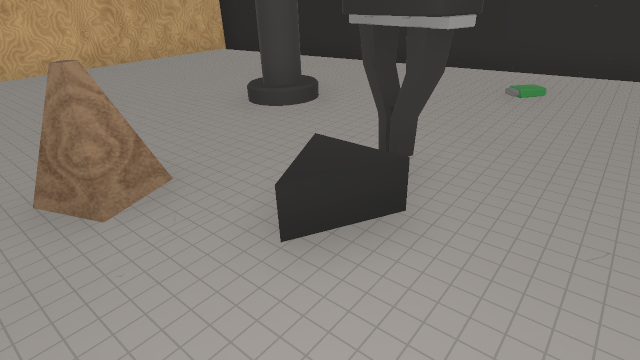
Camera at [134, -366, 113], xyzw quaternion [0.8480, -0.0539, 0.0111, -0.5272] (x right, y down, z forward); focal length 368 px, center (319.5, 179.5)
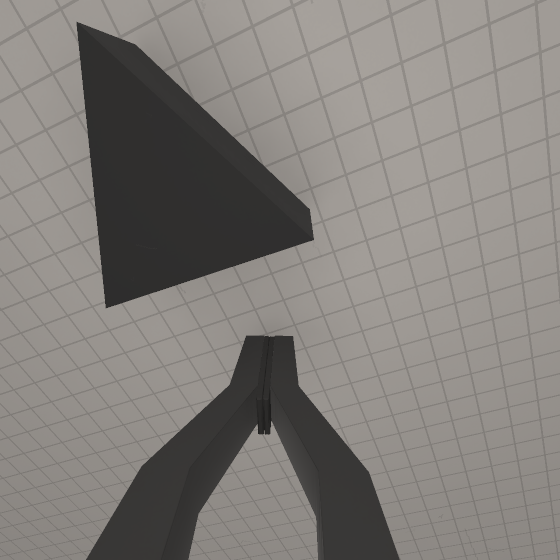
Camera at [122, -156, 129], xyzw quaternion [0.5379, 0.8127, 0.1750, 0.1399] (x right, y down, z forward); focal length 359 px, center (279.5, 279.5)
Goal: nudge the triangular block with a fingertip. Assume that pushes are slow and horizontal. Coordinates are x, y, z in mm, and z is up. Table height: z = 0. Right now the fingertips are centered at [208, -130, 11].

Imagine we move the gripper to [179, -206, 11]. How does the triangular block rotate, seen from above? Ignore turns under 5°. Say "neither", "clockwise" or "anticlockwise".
clockwise

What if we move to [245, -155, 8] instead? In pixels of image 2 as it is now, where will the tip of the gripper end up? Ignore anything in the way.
[188, 390]
